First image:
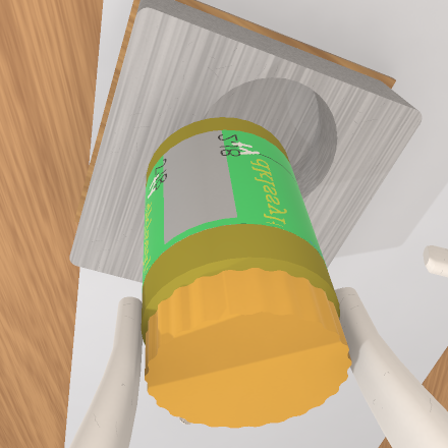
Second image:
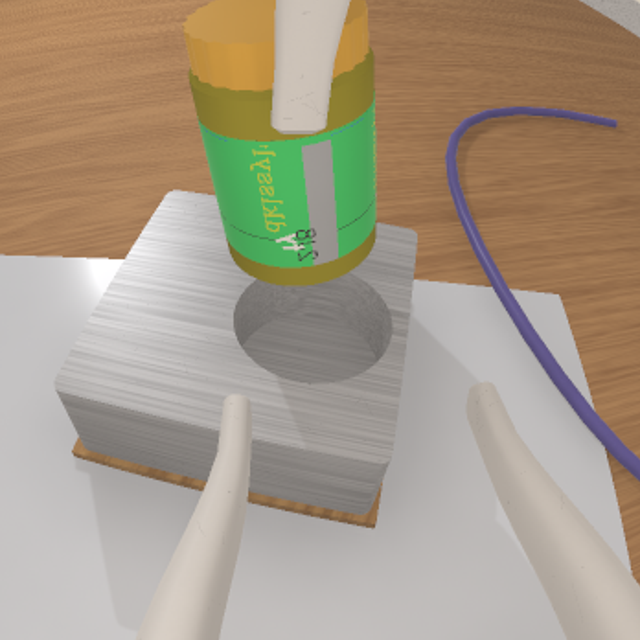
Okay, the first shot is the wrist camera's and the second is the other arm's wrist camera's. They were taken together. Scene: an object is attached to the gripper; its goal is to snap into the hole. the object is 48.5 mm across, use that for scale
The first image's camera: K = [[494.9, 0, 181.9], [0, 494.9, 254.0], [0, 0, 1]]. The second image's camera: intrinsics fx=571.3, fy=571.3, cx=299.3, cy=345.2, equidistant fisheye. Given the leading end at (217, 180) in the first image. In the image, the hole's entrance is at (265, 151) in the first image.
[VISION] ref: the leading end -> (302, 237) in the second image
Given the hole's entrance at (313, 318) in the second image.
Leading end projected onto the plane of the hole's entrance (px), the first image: (213, 157)
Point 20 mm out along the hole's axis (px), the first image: (274, 174)
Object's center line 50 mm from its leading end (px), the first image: (233, 288)
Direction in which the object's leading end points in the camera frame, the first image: [-0.03, -0.69, 0.73]
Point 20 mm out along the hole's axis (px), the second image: (317, 274)
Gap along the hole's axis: 18.9 mm
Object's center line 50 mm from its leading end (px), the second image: (285, 102)
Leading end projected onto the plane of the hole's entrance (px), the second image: (299, 278)

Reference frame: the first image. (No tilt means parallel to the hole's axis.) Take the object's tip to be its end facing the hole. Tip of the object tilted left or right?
Right

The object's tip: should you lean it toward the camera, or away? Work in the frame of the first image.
away

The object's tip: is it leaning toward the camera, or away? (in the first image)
toward
